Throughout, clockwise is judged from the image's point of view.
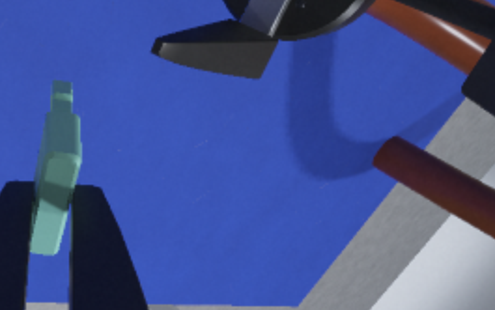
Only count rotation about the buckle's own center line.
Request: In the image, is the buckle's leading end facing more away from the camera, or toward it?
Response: Away

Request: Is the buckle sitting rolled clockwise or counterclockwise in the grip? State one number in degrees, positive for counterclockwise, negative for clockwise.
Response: -7

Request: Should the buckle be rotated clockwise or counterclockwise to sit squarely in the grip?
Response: Counterclockwise
